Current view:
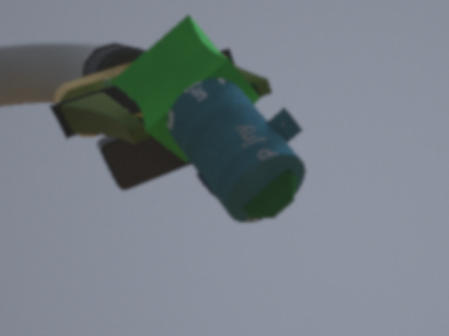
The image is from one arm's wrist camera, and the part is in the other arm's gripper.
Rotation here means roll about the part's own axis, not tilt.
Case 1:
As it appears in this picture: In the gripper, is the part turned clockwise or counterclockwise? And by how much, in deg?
counterclockwise, 26 degrees

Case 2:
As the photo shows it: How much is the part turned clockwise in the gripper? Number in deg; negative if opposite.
-26

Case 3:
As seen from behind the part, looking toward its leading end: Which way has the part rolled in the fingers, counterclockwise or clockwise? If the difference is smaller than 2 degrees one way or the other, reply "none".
clockwise
